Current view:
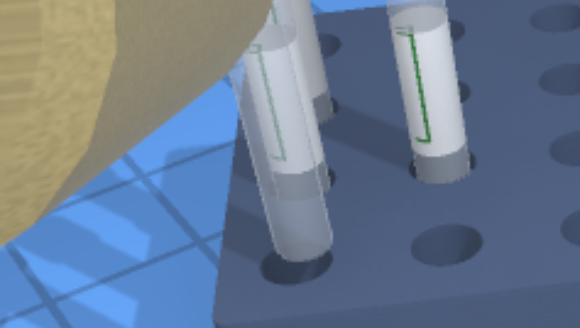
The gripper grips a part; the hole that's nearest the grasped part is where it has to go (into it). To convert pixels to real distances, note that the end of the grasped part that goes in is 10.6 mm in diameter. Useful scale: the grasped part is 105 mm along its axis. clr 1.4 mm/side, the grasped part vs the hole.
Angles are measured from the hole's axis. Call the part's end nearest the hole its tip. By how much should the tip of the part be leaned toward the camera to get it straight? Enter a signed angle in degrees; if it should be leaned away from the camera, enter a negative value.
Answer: -2°
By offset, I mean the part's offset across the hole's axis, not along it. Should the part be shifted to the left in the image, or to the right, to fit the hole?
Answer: It should be shifted to the left.
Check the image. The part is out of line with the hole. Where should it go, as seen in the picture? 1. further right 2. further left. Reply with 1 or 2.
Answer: 2
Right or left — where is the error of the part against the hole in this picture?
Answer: Right
